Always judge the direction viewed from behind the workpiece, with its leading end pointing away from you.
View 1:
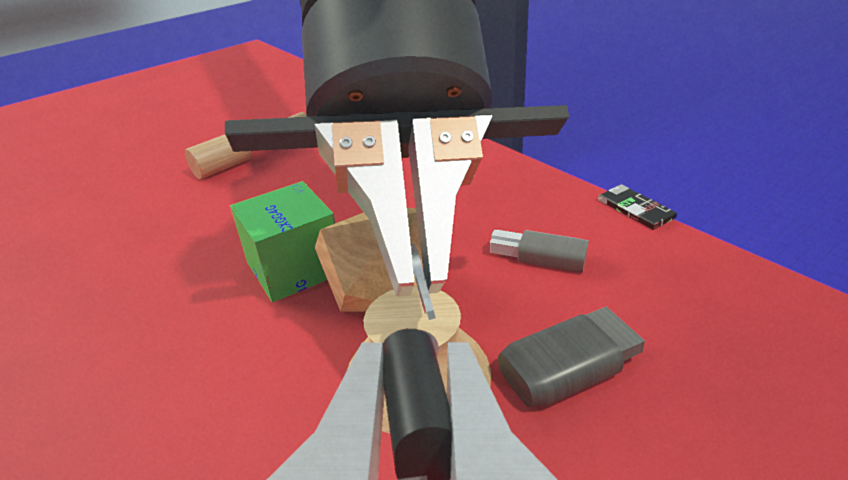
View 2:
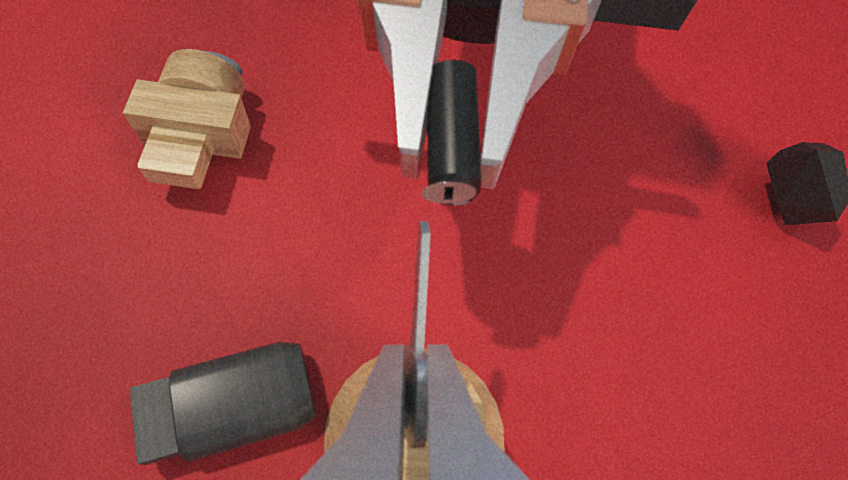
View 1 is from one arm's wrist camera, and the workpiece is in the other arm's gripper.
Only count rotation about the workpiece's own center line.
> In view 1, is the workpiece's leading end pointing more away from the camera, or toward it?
Toward
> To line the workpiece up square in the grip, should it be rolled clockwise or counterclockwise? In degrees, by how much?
11° counterclockwise
